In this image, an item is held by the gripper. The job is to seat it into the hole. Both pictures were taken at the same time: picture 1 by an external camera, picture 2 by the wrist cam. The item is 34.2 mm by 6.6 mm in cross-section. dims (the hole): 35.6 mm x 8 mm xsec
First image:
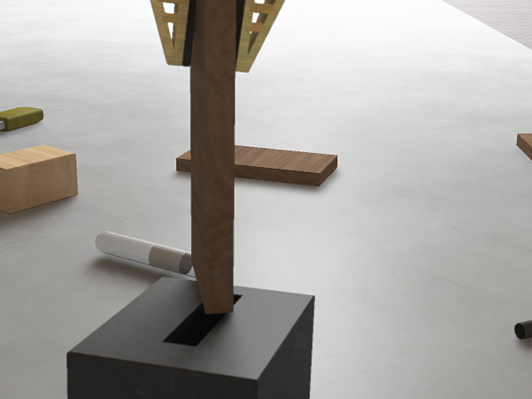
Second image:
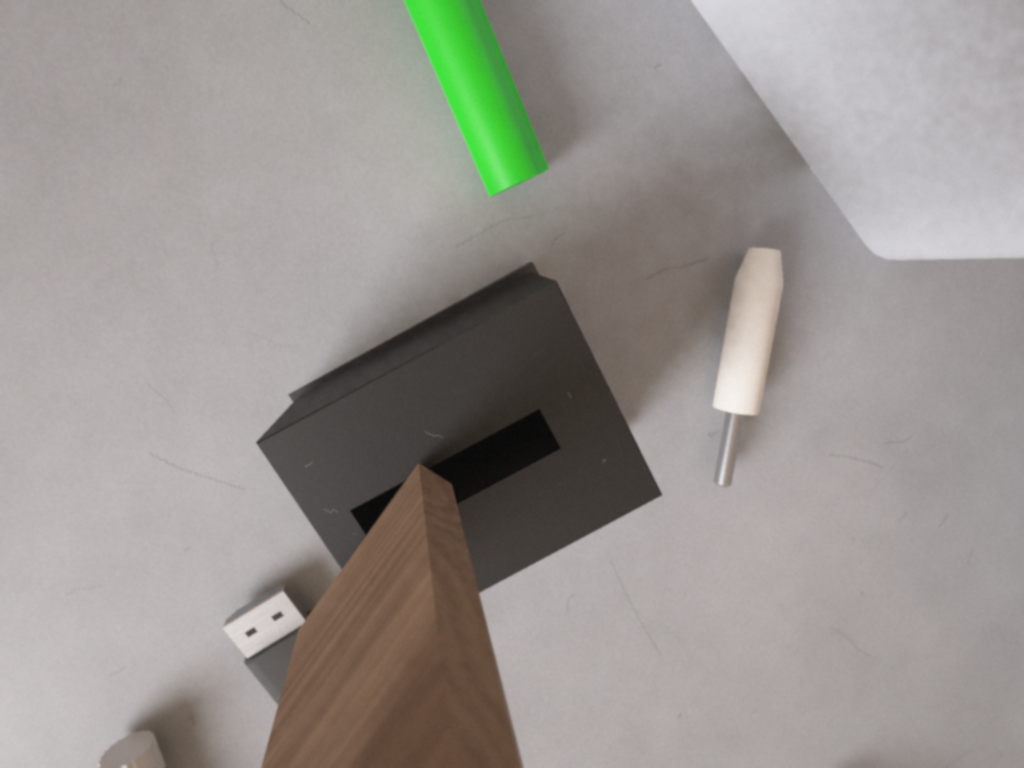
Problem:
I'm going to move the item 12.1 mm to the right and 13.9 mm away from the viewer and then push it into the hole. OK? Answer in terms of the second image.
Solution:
Not yet. That move goes the wrong way. Tilt the item's rear end 3.7° to the left and 2.8° away from the viewer, pivoting on its tip. Twist it 25.5° clockwise, as seen from its rear end. Move the item 12.1 mm to the right and 13.9 mm toward the viewer. Then slide it straight in.
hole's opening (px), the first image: [205, 316]
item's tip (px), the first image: [210, 285]
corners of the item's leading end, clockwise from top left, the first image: [191, 261], [215, 260], [233, 313], [205, 314]
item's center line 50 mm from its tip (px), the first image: [210, 91]
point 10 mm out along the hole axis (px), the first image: [206, 276]
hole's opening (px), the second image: [456, 479]
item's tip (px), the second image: [375, 556]
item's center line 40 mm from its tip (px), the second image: [362, 728]
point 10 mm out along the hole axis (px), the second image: [457, 503]
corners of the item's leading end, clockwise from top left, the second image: [418, 462], [451, 483], [333, 647], [298, 628]
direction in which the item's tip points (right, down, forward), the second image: [-0.18, -0.18, 0.97]
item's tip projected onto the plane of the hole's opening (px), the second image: [376, 551]
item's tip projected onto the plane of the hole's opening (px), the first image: [210, 291]
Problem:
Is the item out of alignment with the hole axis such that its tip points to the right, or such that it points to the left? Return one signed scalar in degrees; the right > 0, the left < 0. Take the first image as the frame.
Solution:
+1.2
